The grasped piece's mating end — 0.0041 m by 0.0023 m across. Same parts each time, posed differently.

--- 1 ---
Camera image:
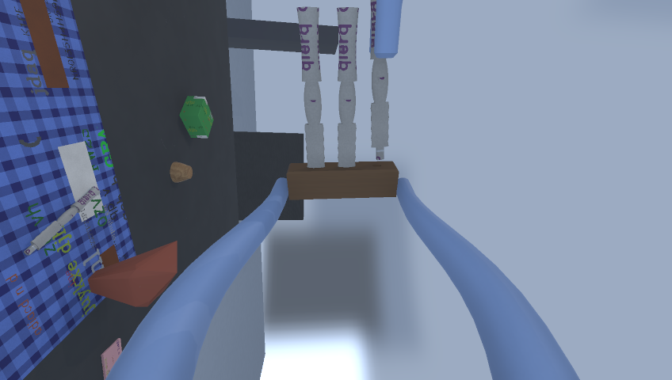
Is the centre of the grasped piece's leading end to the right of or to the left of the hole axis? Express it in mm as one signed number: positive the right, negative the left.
1
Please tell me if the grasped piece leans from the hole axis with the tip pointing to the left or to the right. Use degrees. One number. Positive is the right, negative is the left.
4

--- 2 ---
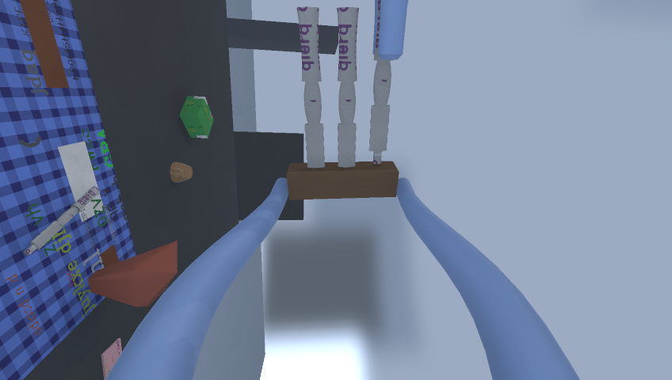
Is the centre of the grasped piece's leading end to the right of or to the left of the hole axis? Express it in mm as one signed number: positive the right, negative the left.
0
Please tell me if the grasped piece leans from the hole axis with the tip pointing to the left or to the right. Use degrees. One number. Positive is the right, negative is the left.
0

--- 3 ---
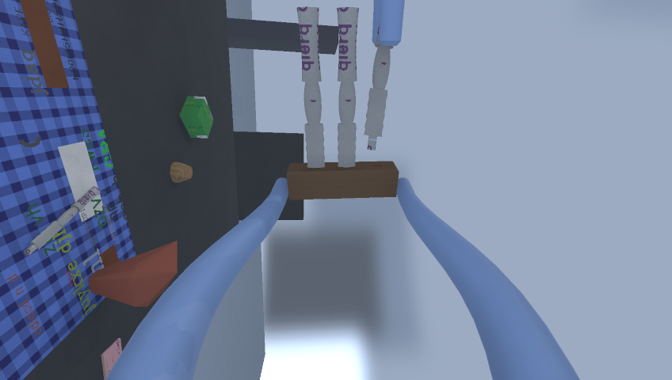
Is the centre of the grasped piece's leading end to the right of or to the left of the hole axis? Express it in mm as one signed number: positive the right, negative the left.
-3
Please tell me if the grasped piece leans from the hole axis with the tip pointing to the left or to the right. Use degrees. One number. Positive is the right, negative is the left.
-4

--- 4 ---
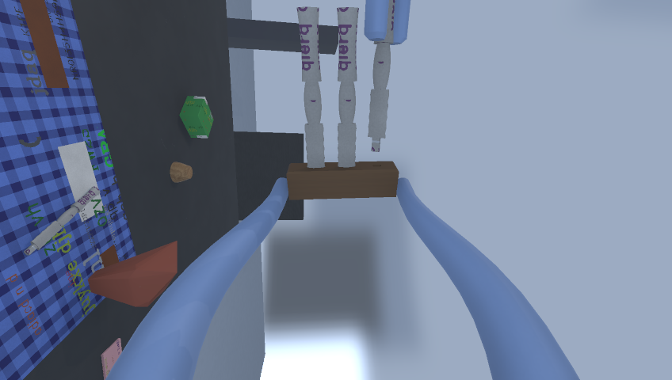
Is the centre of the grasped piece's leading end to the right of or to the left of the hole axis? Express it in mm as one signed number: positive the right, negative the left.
-1
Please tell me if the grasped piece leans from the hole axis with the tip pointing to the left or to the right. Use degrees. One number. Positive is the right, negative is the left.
-1

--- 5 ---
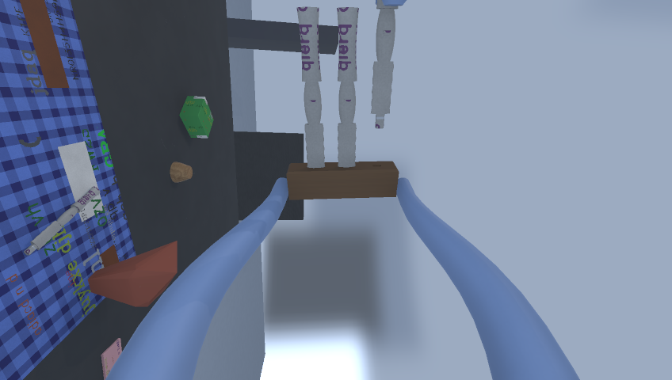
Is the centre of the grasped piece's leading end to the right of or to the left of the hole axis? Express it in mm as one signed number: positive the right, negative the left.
0
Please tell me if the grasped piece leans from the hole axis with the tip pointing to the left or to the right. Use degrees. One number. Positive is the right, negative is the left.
0

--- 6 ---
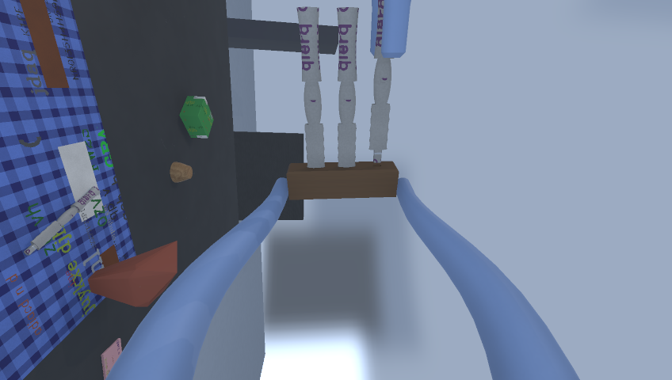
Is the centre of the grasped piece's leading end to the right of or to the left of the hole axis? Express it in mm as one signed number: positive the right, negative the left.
0
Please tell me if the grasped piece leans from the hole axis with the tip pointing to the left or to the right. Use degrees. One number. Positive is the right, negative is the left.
0

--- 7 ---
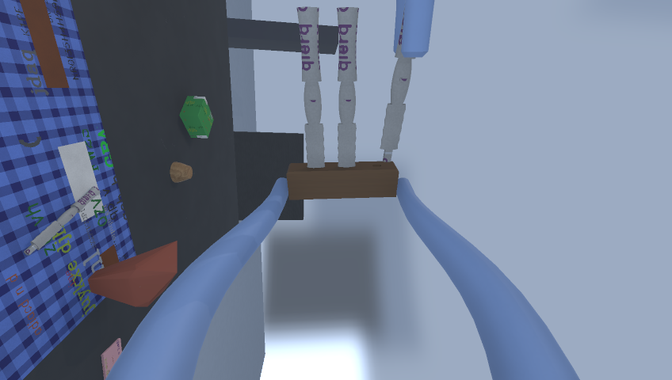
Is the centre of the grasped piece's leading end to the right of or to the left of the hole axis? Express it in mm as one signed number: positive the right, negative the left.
5
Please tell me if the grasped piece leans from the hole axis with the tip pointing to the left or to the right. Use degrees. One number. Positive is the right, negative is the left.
-5

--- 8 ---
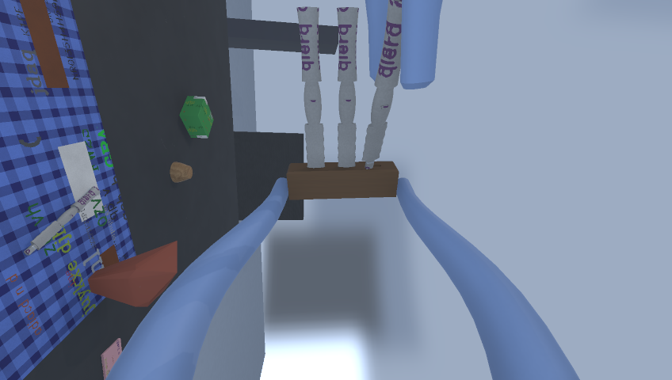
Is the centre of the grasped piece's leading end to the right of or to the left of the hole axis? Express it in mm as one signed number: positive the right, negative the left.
-4
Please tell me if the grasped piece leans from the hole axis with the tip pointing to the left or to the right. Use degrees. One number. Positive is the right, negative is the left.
-6
